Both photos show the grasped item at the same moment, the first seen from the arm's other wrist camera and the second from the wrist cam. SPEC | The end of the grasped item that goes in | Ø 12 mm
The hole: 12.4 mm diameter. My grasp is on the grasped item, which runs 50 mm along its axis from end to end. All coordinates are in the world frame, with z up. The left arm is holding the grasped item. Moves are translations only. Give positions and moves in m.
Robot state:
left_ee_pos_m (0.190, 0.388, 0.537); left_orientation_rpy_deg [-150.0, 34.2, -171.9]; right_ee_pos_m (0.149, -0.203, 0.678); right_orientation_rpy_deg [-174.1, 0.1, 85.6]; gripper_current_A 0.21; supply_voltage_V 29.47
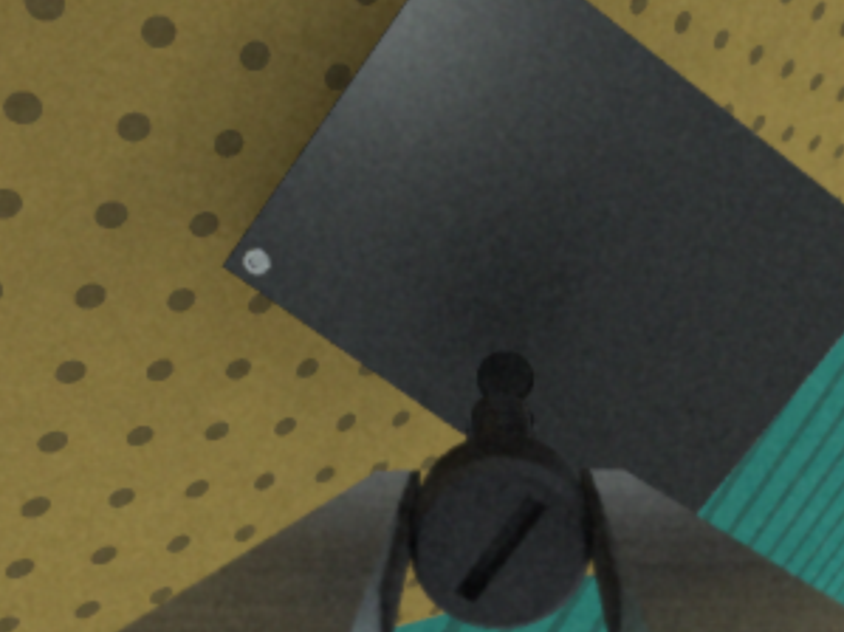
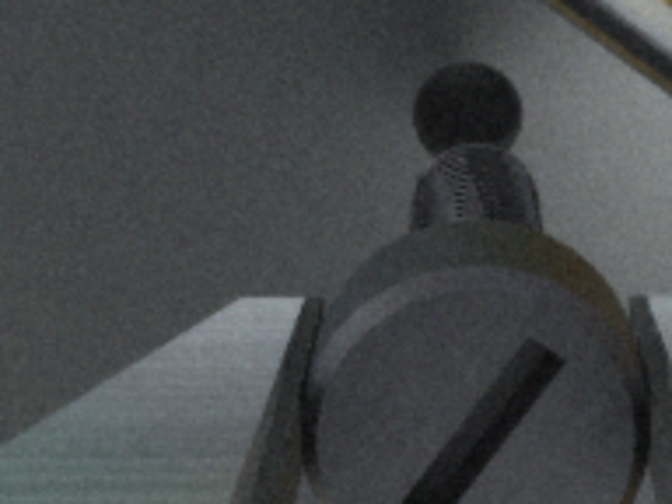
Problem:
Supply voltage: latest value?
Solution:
29.47 V
